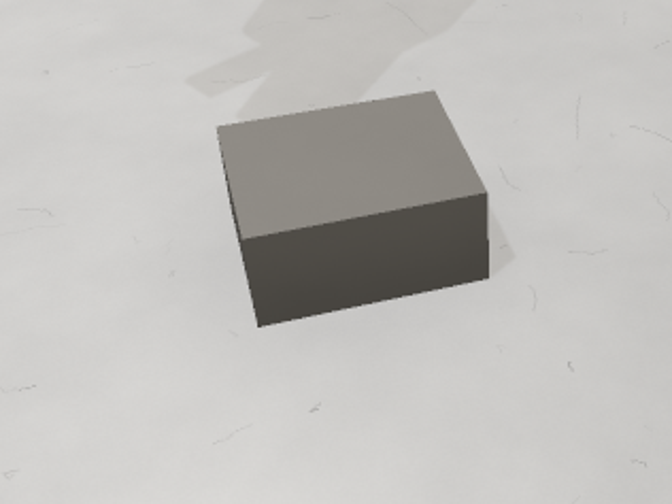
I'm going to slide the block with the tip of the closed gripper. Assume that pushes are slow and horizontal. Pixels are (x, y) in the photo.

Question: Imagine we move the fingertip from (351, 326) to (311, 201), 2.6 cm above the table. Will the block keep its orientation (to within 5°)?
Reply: No.
